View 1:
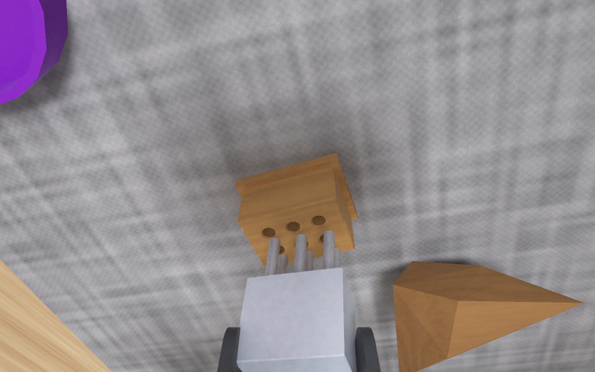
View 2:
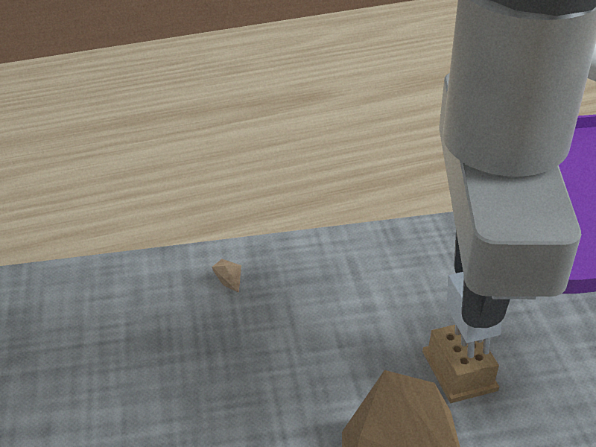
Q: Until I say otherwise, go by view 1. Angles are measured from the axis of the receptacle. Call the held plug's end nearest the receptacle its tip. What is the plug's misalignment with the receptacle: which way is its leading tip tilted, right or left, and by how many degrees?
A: Right, 3 degrees

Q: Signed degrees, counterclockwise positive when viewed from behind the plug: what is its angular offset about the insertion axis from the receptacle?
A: -4

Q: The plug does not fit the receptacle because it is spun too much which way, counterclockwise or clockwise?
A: clockwise

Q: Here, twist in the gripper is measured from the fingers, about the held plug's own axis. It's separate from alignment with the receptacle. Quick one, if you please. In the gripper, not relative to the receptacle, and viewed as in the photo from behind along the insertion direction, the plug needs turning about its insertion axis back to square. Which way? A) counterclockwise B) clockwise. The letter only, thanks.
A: B

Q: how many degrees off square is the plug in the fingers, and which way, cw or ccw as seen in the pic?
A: 15° ccw

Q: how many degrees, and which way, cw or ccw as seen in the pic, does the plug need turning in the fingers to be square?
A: 15° cw

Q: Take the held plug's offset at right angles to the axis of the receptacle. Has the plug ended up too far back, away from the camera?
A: No

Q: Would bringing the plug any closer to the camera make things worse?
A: Yes

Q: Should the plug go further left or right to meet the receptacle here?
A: left

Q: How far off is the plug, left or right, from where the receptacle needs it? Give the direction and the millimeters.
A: 2 mm right

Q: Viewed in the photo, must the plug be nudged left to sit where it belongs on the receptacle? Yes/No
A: Yes

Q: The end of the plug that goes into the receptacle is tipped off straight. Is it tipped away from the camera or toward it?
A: toward

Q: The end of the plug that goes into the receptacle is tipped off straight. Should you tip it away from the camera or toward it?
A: away

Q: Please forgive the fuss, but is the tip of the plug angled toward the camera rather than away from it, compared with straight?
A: Yes
